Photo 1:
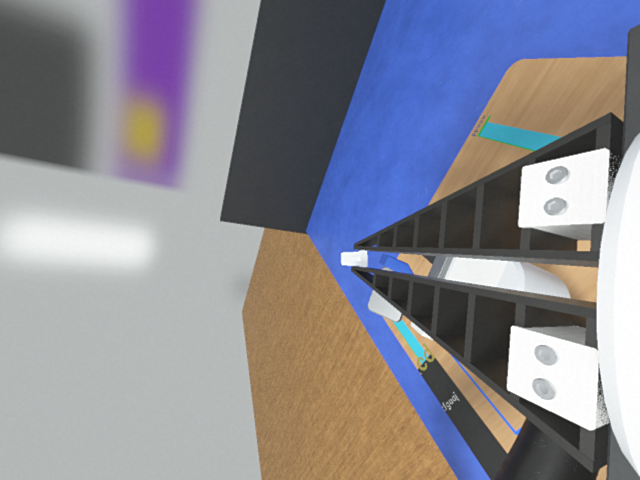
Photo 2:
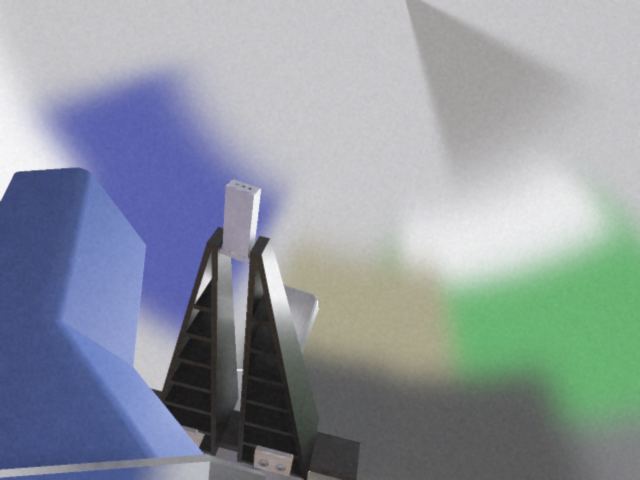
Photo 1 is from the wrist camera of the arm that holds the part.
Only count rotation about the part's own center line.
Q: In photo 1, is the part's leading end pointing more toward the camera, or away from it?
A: away
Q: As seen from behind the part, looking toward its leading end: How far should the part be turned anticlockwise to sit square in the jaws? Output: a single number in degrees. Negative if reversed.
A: -7
